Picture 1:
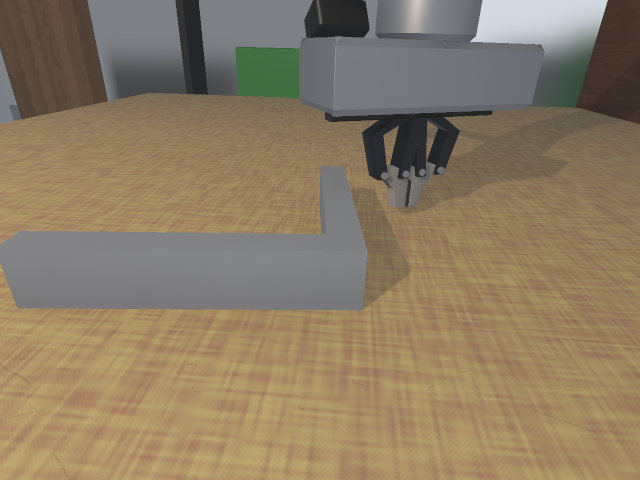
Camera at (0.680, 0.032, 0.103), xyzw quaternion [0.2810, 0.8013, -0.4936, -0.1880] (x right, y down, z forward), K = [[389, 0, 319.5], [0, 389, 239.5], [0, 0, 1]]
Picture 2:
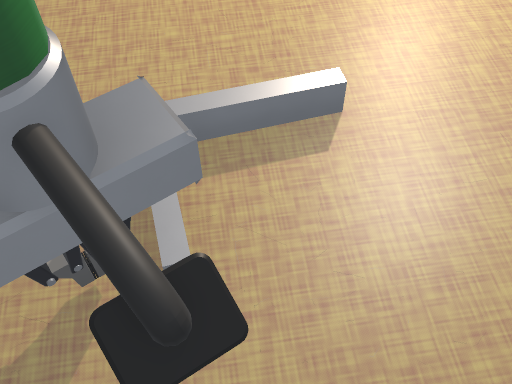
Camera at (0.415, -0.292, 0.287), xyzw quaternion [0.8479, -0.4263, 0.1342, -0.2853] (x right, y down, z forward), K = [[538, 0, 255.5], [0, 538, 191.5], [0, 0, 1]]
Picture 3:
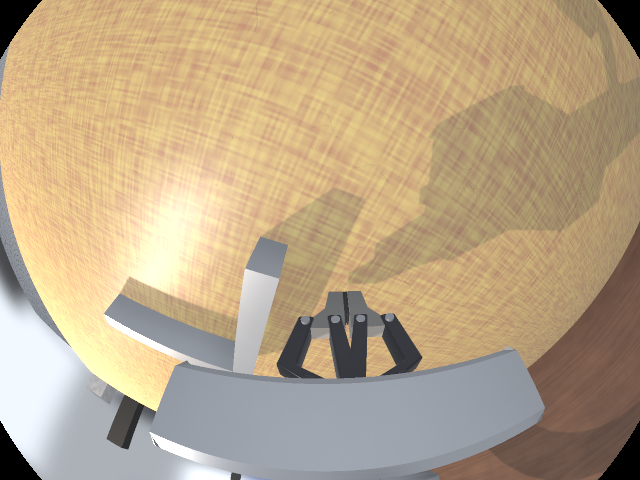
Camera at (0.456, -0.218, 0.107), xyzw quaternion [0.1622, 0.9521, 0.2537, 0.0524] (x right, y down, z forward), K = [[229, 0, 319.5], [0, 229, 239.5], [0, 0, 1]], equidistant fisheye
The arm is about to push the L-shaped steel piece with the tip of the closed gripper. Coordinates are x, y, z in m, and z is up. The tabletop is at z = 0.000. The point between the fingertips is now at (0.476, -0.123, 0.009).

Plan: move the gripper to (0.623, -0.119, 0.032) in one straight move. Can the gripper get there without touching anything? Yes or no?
No

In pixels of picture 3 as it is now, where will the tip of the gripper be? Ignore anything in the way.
(167, 351)

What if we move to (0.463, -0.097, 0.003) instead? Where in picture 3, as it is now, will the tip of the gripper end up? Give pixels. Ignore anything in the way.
(372, 311)

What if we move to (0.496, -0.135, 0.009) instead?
(306, 291)

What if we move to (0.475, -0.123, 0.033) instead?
(349, 329)
